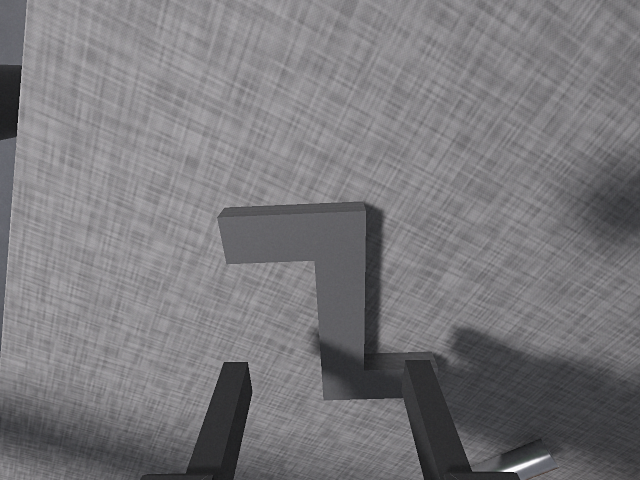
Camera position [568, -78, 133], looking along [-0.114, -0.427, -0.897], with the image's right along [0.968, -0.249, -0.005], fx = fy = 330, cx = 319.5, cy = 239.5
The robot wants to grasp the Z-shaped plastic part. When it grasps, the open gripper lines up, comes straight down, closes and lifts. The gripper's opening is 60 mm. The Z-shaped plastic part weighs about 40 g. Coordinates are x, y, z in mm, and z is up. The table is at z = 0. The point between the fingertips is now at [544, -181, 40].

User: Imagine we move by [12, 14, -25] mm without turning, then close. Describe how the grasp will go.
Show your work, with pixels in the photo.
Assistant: Open fingertips: [277, 303] and [414, 301]
Their height above the table: 15 mm
Way in: clear.
Between the pads: nothing. They close 4 mm short of it.
Answer: The fingers miss it, and close on air.
